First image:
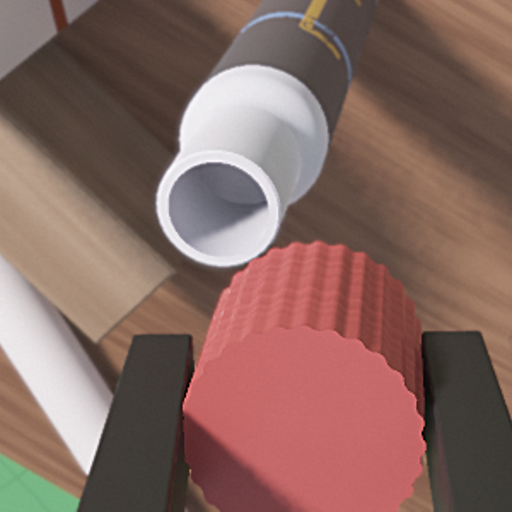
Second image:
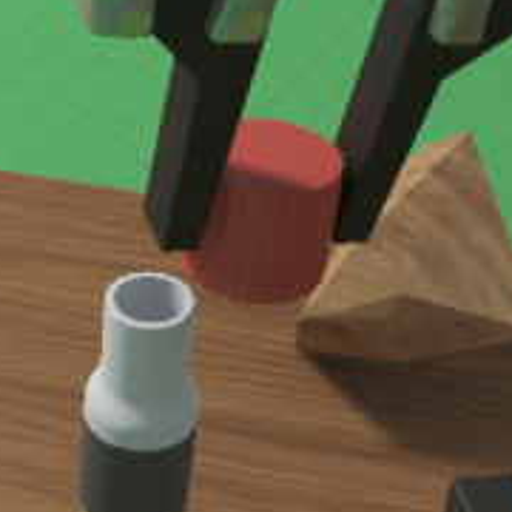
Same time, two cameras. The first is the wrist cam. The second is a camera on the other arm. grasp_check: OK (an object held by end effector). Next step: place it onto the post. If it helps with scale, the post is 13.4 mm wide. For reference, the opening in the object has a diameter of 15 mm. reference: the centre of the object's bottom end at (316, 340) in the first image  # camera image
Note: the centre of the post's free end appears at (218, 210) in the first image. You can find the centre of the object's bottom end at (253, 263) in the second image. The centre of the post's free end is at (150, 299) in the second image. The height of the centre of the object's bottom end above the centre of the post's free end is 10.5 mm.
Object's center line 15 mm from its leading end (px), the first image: (304, 421)
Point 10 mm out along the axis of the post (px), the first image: (196, 252)
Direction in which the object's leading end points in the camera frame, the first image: [0.08, -0.23, 0.97]
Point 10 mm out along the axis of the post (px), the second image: (154, 245)
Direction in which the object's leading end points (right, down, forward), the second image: [-0.01, 0.88, 0.48]
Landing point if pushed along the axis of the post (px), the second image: (245, 320)
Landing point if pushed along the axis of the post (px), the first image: (330, 288)
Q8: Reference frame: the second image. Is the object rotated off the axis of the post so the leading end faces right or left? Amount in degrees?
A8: Left, 2°
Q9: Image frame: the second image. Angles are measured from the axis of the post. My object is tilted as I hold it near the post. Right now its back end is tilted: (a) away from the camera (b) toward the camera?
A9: a
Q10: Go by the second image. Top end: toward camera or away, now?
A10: away
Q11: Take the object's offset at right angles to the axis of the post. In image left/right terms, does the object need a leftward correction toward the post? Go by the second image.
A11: Yes
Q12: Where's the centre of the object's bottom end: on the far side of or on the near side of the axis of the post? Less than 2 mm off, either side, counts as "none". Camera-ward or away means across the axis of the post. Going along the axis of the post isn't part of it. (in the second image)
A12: Near side
